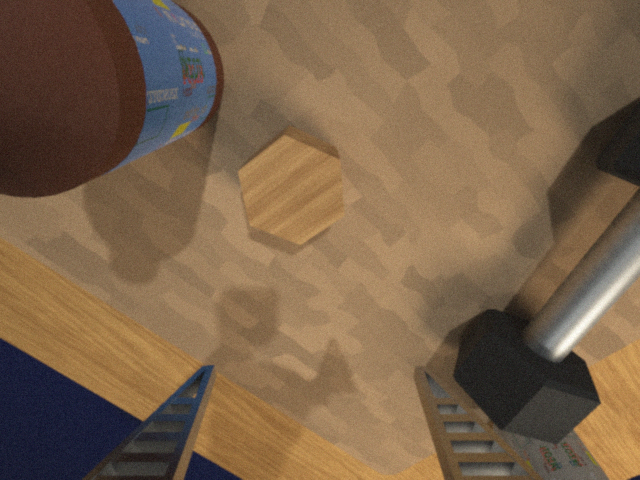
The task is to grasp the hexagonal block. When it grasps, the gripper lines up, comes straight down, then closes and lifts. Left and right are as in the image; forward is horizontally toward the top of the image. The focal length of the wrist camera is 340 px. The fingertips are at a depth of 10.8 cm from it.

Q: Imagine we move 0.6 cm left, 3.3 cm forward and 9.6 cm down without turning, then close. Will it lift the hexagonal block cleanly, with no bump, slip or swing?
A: Yes

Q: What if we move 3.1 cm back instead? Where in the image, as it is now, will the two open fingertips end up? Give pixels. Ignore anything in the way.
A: [227, 434] and [403, 434]

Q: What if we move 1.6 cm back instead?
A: [221, 404] and [408, 405]

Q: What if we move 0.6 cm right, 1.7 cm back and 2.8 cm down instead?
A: [253, 348] and [406, 349]

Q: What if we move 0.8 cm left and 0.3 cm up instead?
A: [188, 379] and [391, 379]

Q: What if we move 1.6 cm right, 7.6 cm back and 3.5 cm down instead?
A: [286, 426] and [410, 426]

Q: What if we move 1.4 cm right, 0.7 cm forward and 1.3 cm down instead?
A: [263, 325] and [446, 326]

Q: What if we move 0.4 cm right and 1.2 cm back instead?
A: [231, 397] and [420, 397]
